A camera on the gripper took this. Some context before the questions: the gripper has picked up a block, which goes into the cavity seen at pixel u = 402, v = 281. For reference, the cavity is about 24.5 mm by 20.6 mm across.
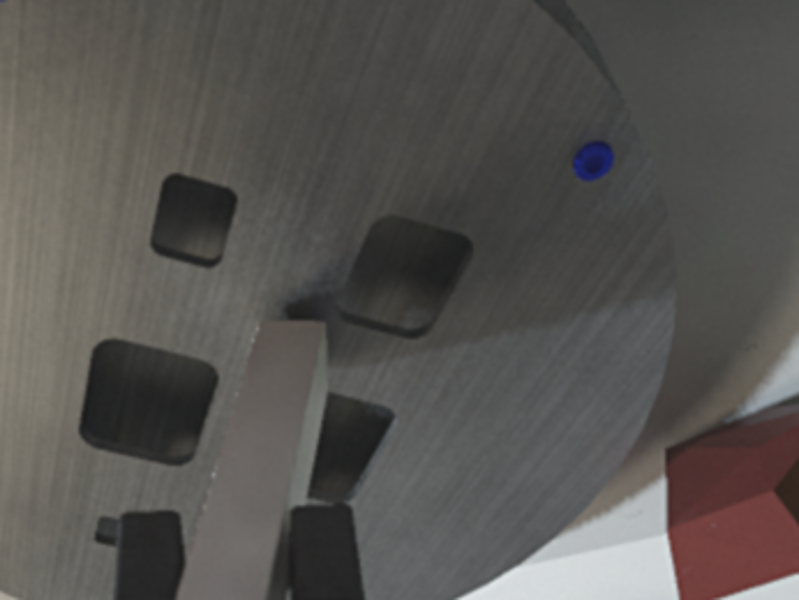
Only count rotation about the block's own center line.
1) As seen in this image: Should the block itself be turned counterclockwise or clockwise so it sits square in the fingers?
Clockwise

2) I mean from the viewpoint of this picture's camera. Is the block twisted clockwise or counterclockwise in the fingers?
Counterclockwise
